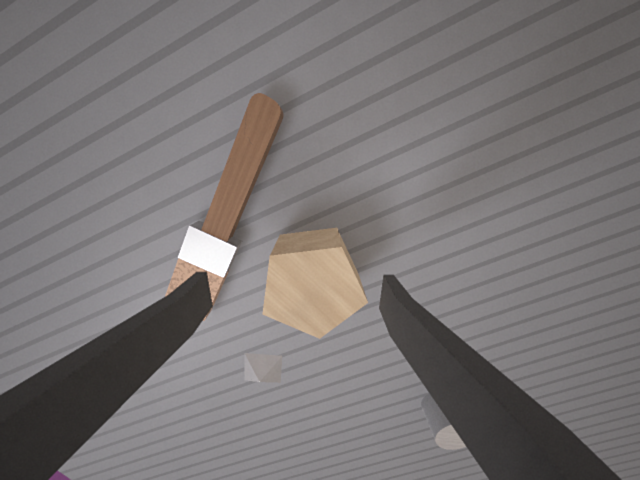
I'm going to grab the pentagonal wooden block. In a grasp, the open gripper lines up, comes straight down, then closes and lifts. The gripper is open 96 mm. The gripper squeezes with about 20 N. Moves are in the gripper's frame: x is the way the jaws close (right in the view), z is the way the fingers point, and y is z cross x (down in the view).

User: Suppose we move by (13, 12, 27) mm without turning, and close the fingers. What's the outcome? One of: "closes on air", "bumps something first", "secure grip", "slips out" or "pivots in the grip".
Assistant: secure grip

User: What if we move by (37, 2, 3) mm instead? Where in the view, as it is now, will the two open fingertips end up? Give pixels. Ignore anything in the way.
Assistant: (278, 290) and (442, 293)

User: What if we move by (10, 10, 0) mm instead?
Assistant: (230, 305) and (396, 307)
